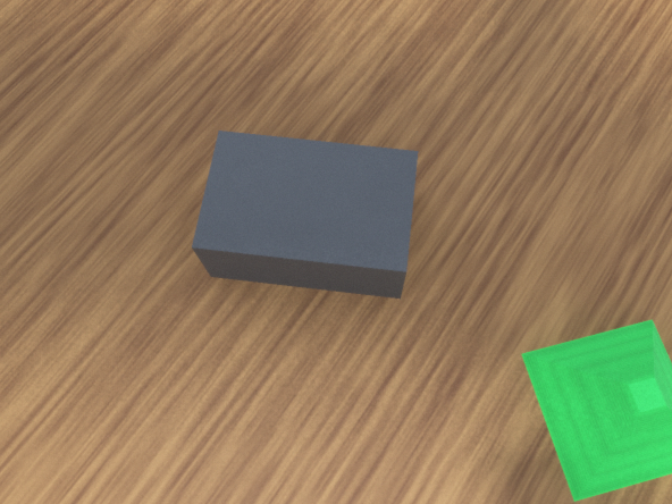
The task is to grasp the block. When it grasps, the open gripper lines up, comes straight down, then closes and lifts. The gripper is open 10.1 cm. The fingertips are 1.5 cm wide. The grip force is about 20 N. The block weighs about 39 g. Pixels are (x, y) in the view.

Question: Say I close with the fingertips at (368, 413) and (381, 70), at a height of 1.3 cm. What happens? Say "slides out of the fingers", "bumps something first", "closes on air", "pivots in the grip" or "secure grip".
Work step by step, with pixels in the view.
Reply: Way in: clear.
The fingers overlap it by 1.0 cm from their tips.
Width at the pads: 3.5 cm
Once gripped, the pads press on it head-on.
Weight: about 39 g
Center of mass: (311, 216), 1.8 cm horizontally from the middle of where it's gripped
The pads can hold that.
Answer: secure grip
